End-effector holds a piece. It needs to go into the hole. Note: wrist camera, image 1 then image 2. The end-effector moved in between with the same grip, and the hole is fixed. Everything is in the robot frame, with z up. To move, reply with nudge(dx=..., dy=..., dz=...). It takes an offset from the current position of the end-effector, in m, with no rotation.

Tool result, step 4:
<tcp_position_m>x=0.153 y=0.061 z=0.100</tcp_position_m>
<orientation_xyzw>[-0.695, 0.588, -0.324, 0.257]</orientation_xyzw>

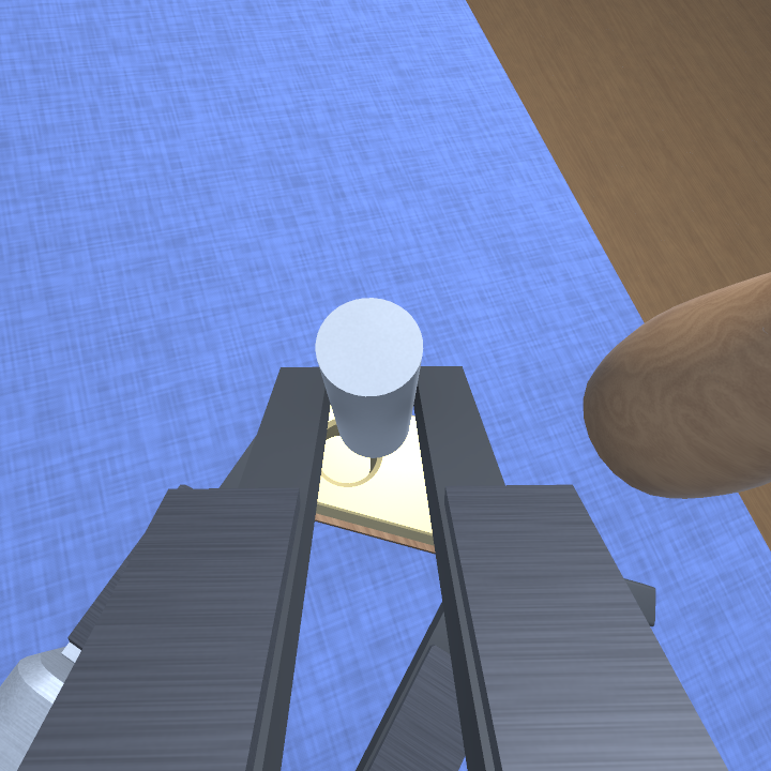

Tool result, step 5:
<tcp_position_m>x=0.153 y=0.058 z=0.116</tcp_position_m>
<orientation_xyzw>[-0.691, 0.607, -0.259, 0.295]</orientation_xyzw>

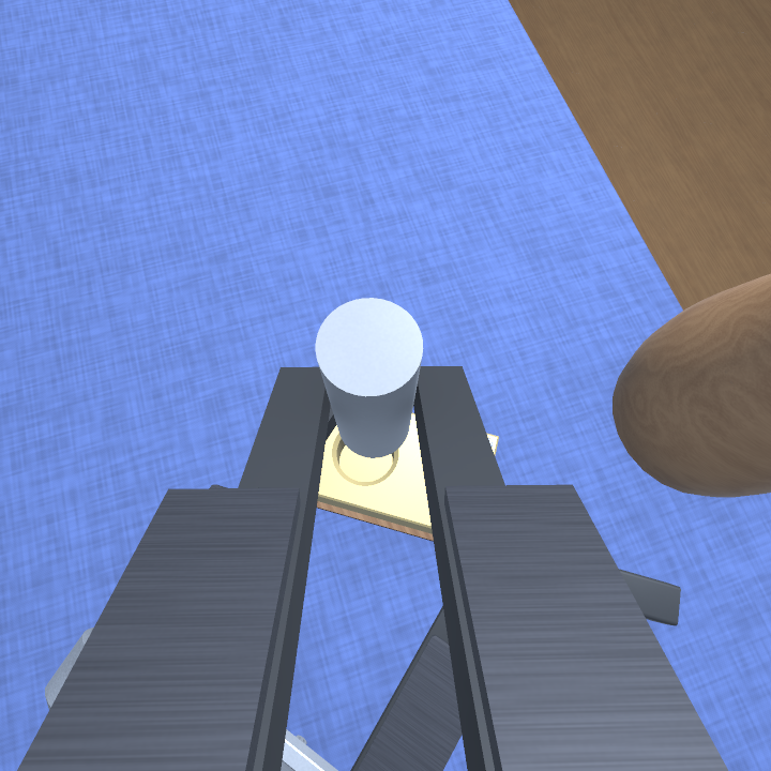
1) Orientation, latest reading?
[-0.691, 0.607, -0.259, 0.295]
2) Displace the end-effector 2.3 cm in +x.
nudge(dx=0.023, dy=0.000, dz=0.000)
